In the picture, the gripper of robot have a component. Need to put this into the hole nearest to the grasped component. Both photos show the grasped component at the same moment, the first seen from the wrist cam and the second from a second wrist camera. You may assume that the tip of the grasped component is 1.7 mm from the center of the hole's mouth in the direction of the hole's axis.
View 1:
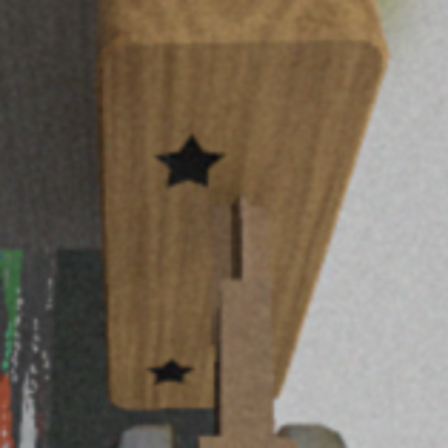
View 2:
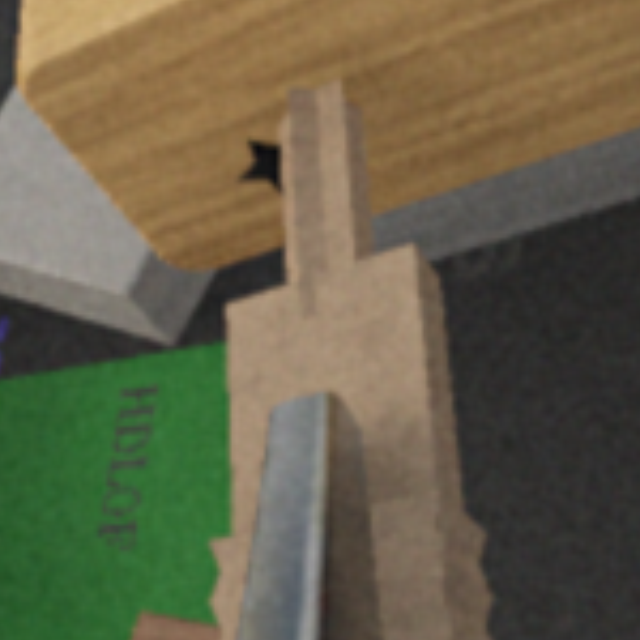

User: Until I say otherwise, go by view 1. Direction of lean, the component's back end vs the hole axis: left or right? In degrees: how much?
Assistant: Left, 4 degrees
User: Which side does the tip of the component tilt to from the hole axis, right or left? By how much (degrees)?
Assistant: Right, 4 degrees
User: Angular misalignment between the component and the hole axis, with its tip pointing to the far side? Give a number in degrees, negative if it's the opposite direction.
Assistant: 2
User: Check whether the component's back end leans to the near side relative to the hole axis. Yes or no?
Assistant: Yes
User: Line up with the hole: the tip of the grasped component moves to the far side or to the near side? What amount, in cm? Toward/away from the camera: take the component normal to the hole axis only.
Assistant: Near side, 0.64 cm
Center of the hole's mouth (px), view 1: (189, 164)
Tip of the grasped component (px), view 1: (239, 214)
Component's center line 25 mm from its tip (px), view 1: (240, 404)
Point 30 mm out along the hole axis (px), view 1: (206, 408)
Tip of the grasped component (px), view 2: (318, 105)
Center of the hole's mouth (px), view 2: (281, 164)
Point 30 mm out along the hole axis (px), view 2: (295, 507)
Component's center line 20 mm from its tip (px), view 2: (335, 350)
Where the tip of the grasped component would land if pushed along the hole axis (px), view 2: (317, 88)
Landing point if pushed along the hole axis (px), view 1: (238, 203)
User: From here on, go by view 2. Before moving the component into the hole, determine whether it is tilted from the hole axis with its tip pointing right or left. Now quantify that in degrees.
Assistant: 0 degrees
